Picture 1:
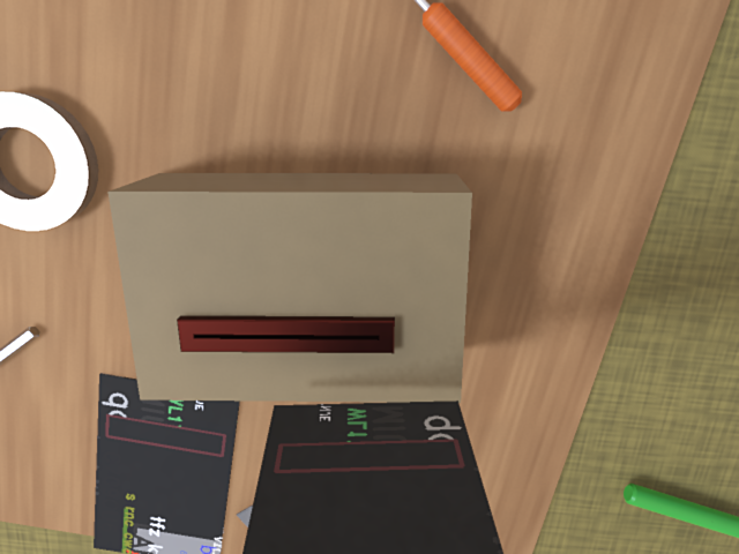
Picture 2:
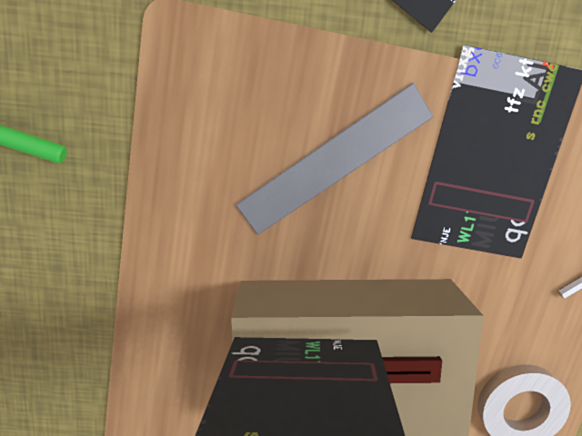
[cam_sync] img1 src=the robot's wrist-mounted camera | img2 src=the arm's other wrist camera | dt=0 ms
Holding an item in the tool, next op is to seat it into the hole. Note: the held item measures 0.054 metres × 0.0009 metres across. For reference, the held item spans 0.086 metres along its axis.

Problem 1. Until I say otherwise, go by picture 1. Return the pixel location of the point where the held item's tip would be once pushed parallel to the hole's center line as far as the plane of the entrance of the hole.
(367, 394)

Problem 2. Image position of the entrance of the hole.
(286, 337)

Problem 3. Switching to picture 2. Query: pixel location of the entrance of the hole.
(363, 373)

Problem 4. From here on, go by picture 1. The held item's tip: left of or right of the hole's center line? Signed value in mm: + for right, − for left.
+27.3

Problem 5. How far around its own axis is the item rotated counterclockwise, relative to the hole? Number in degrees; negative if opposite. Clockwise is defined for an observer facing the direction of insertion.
0.0

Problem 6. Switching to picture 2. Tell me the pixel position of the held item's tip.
(305, 339)

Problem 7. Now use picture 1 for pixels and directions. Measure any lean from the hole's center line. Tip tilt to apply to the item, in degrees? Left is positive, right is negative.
-4.3°

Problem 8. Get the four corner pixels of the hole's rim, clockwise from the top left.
(195, 334), (376, 335), (376, 340), (196, 338)

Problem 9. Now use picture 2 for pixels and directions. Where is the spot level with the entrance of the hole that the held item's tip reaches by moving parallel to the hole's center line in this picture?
(304, 332)

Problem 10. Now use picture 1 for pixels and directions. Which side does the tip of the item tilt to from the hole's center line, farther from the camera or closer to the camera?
closer

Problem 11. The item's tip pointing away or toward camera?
toward

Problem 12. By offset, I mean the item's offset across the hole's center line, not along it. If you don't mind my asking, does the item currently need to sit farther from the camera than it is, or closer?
closer

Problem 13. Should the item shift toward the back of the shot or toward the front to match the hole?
Toward the front

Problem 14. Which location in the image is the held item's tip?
(366, 403)

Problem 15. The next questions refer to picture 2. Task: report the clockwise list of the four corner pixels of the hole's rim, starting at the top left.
(297, 372), (428, 370), (428, 374), (297, 375)

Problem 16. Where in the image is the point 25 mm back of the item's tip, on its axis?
(303, 374)

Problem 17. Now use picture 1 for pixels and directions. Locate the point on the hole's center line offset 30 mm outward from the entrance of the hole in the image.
(264, 388)

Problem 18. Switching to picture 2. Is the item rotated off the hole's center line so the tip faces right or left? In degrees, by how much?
2.6 degrees right

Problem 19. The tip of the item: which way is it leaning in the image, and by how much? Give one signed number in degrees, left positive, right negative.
-2.6°

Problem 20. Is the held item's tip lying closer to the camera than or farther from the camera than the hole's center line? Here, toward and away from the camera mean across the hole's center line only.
closer

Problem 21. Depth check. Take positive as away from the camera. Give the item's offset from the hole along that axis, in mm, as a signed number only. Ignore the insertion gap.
-22.7
